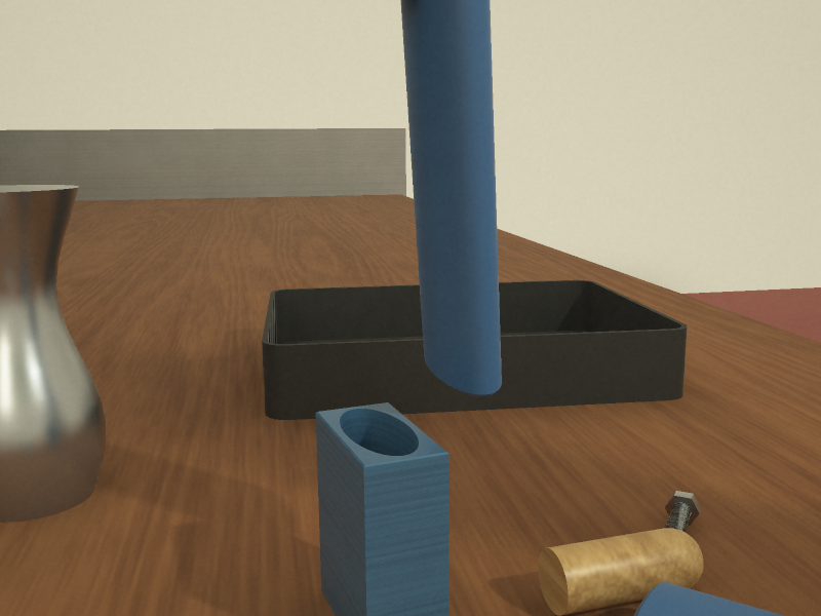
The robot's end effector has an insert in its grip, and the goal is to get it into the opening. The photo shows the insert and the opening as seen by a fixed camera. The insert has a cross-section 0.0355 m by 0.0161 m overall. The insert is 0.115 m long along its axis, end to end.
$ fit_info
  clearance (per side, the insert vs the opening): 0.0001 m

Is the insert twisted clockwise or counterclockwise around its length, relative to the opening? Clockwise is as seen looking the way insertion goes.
clockwise
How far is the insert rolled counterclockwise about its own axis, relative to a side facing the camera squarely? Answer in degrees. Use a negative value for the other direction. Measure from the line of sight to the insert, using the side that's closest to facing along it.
+22.1
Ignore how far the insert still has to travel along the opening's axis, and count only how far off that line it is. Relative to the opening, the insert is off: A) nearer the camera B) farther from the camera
B
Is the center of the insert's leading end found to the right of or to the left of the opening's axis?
right
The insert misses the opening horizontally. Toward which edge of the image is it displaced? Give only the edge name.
right
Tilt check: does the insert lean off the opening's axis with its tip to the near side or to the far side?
far side
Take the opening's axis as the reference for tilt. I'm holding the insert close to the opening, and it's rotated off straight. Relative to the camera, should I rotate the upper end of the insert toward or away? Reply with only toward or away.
away
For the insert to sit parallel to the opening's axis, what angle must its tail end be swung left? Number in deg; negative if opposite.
-3.3
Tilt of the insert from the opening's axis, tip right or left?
right
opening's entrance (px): (377, 430)
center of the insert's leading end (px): (461, 371)
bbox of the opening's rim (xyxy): [339, 408, 418, 456]
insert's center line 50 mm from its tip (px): (452, 183)
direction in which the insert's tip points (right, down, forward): [0.07, 0.94, 0.34]
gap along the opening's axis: 10.4 mm
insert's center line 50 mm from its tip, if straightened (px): (462, 179)
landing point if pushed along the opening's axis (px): (461, 409)
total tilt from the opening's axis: 9.1°
